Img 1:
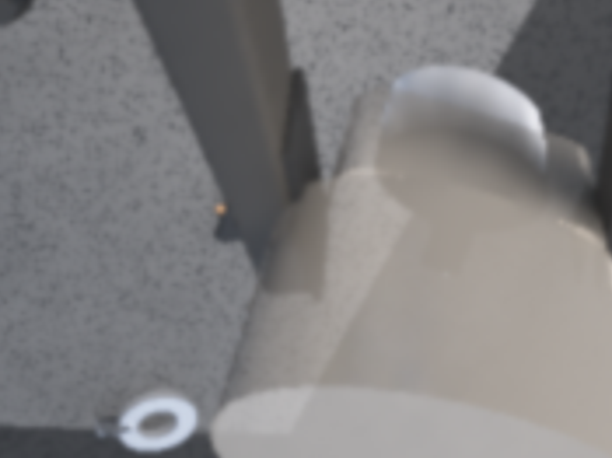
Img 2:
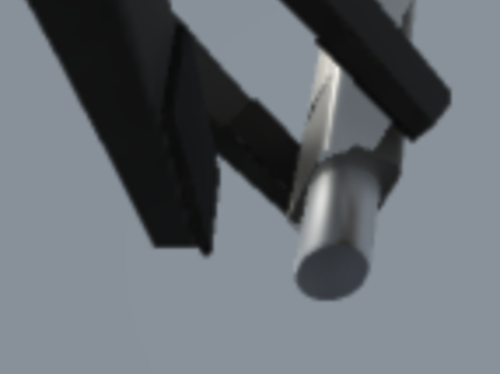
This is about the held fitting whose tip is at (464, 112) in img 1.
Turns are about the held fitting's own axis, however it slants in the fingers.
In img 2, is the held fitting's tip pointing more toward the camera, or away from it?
toward
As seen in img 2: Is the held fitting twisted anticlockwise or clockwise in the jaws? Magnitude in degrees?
anticlockwise, 18 deg
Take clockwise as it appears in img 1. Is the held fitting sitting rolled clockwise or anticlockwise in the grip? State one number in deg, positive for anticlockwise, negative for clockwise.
-18
